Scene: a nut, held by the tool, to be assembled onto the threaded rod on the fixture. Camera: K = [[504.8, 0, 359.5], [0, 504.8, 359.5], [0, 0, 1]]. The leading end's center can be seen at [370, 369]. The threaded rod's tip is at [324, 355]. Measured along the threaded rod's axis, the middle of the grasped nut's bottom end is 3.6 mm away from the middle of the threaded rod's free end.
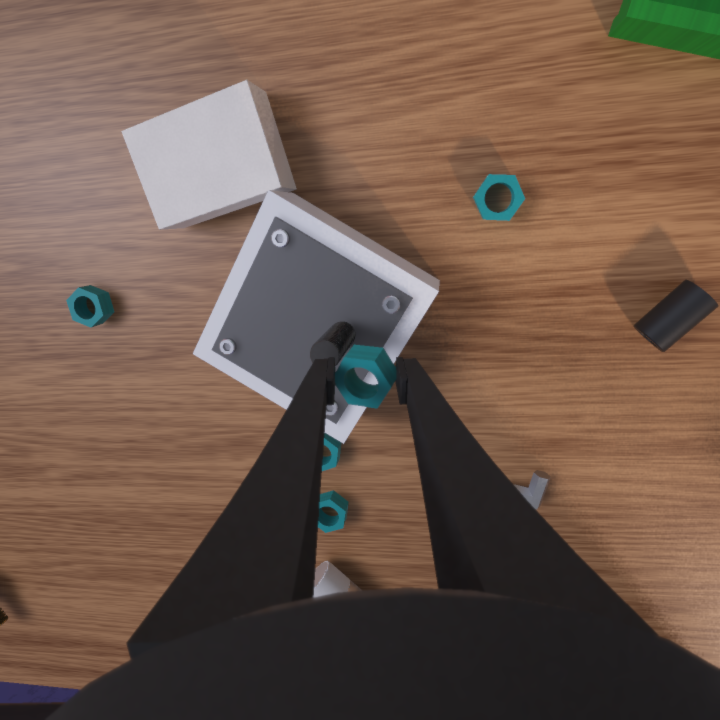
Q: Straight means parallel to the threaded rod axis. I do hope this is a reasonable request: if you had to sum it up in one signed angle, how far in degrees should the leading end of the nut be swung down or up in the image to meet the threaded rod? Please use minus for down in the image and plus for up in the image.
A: -13°
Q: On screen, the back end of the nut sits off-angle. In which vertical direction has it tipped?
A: Down
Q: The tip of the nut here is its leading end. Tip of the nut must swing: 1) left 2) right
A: 1
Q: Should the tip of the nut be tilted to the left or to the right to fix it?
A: The tip should be tilted to the left.
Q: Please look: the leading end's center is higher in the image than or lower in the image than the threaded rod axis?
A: lower
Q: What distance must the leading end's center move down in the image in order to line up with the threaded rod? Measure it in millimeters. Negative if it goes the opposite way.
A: -2.6
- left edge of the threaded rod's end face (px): [309, 354]
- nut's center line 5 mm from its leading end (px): [365, 377]
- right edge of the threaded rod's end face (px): [339, 356]
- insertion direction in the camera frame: [0.16, -0.28, 0.95]
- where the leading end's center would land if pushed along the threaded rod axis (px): [372, 365]
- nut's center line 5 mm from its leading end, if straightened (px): [368, 374]
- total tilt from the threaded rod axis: 17°
